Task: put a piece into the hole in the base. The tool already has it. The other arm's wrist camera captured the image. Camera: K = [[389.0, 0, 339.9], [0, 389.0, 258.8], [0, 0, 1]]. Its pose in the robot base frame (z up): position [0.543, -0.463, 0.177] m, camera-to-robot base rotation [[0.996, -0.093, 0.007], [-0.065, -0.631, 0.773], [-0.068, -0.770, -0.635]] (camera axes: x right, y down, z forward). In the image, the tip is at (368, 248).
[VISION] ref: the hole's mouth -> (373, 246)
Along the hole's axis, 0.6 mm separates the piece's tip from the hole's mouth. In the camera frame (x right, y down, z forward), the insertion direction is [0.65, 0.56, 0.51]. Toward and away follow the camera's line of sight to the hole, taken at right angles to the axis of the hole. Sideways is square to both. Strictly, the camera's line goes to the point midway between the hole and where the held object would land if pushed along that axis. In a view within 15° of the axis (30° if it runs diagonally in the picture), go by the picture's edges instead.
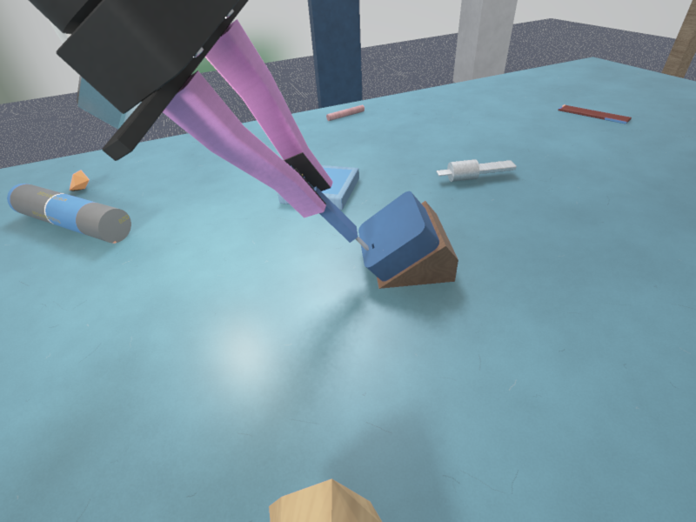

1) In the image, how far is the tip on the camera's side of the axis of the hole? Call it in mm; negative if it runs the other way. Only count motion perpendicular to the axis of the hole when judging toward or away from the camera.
-1
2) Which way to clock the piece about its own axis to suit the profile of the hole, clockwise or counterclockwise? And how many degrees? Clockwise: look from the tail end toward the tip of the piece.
Hard to tell from this view: probably between 19° clockwise and 42° counterclockwise. I'd look again from closer, or from another side.
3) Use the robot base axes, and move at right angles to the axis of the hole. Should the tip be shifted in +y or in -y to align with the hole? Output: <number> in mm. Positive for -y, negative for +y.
0
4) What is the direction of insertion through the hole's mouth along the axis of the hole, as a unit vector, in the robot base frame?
[0.60, 0.00, -0.80]
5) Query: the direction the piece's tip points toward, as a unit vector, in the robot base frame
[0.60, -0.05, -0.80]
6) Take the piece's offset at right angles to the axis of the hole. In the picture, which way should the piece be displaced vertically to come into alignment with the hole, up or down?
Up
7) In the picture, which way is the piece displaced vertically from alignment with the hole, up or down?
Down
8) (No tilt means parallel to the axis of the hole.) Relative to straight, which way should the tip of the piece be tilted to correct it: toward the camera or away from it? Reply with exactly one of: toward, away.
away
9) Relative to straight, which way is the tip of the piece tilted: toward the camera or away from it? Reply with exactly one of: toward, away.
toward
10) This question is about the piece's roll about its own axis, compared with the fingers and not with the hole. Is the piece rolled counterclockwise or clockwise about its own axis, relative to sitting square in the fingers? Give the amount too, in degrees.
Can't tell exactly from this view: somewhere between 26° clockwise and 35° counterclockwise. A closer look or another angle would help.
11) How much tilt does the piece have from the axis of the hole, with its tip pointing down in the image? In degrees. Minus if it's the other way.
1
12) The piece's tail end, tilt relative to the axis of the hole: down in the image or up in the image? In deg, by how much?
1° up
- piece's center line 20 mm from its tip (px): (348, 229)
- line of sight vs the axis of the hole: 57°
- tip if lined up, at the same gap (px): (372, 245)
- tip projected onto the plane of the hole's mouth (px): (368, 249)
